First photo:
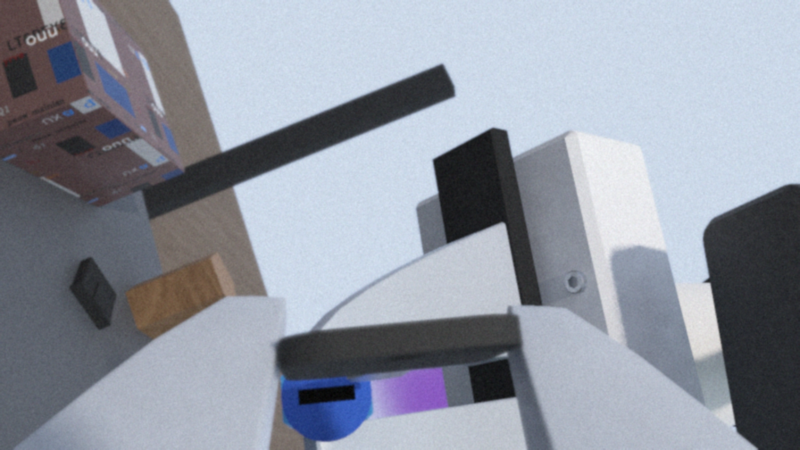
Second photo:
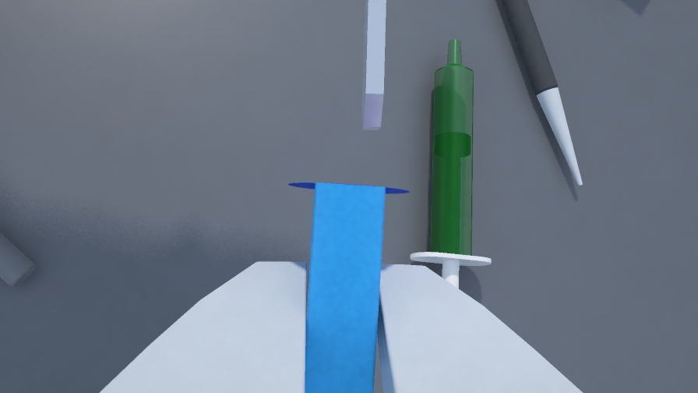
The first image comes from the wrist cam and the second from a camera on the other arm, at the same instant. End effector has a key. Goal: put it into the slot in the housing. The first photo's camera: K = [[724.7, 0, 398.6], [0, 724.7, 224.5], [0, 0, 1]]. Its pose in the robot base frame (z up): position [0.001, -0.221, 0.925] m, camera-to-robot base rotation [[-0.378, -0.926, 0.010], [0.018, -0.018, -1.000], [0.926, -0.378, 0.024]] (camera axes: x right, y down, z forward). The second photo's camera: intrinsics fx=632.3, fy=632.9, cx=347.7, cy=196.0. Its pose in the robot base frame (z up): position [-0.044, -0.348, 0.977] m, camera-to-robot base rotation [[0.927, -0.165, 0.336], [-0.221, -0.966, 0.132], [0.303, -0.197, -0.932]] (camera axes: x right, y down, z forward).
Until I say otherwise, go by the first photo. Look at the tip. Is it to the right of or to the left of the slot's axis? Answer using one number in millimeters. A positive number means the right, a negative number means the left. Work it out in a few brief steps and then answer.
Tip at (371, 374), slot at (326, 394)
Gap along the axis ≈ 6.3 mm
Pushed straight in, it lands at (369, 378)
Its miss has a component of 42.2 px to the right
Scale that way ≈ 6.24 px/mm
Offset = 42.2 / 6.24 = 6.8 mm
Answer: 6.8

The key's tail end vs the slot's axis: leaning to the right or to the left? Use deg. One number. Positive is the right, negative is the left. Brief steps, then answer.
Tip at (371, 374)
30 mm back along its center line: (390, 355)
If it were straight, that would be at (383, 346)
The difference has a component of 6.5 px to the right
At about 8.76 px/mm, that's 6.5 / 8.76 = 0.7 mm
Its tail end leans asin(0.7 / 30) = 1° that way, so its tip points to the left
Answer: 1

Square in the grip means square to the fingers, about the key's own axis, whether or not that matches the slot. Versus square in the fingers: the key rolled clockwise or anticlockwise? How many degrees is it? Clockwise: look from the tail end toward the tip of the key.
Anticlockwise, 8°

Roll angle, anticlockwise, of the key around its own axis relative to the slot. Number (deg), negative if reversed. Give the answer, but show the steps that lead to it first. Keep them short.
Across its tip, its midline runs from (370, 368) to (371, 380)
Matched to the slot, that would run from (370, 368) to (371, 380)
So it's rolled about 0°
Answer: 0

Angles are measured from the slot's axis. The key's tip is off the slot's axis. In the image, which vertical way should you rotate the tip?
Down

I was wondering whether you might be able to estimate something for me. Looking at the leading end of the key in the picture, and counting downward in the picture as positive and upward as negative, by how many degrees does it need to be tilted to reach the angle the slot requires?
+2°

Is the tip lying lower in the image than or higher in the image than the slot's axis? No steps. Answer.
Higher

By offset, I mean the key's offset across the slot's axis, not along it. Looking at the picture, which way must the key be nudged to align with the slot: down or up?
Down
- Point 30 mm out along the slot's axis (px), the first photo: (324, 374)
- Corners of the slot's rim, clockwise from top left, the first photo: (297, 389), (354, 384), (355, 399), (298, 405)
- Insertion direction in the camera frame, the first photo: [-0.08, 0.30, 0.95]
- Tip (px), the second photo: (371, 128)
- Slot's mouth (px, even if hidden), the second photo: (348, 188)
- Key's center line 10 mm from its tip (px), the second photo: (373, 37)
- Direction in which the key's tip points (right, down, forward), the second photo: [-0.03, 1.00, -0.03]
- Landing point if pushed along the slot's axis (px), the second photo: (367, 185)

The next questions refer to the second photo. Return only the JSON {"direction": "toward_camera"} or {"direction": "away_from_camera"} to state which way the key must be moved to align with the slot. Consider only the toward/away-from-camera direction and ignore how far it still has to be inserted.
{"direction": "away_from_camera"}

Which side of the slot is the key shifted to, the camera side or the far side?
The camera side, 6.9 mm.
